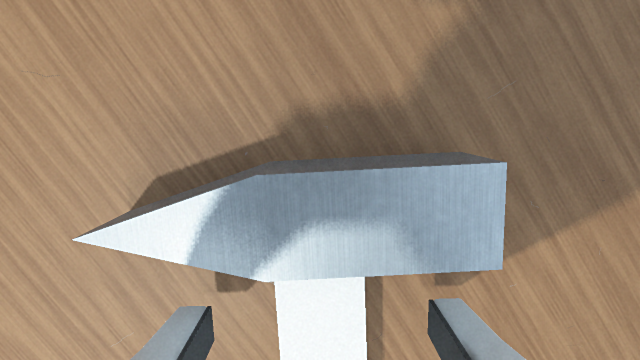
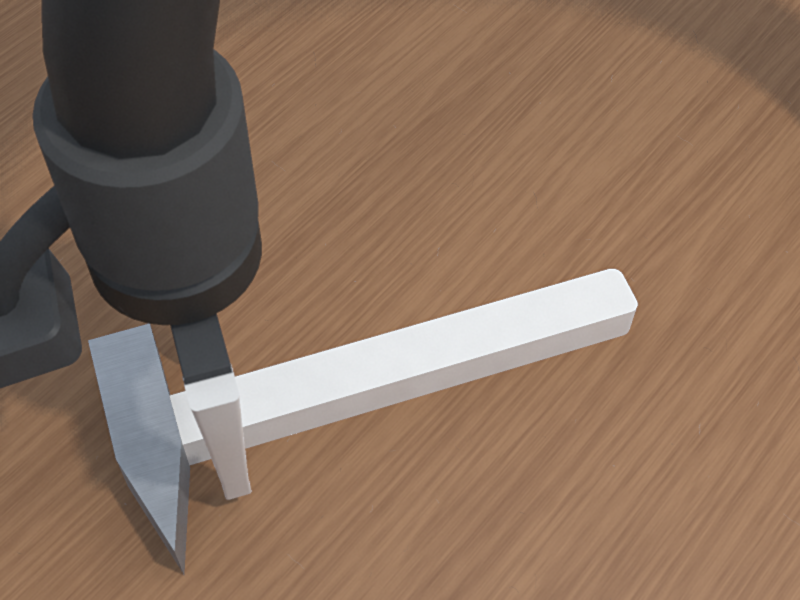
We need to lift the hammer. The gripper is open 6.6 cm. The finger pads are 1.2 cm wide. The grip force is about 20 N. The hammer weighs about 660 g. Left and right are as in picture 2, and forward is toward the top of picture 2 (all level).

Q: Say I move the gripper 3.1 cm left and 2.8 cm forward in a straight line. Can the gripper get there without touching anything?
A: No
